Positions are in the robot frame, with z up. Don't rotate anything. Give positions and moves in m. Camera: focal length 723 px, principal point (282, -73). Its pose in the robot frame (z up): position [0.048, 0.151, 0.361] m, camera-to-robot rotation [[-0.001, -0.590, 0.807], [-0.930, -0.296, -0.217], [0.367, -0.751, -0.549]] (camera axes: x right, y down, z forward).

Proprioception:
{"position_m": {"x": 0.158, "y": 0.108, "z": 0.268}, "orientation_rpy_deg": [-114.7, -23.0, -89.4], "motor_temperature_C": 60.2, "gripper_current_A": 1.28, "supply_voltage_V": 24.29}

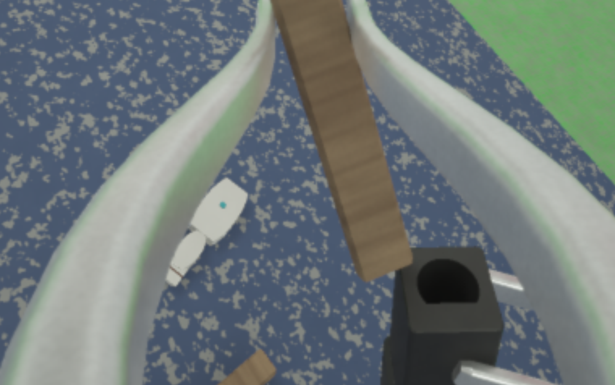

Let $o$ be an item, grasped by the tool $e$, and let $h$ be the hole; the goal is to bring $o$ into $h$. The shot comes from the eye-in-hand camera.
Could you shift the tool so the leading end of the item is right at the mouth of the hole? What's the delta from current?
{"x": -0.004, "y": -0.014, "z": 0.003}
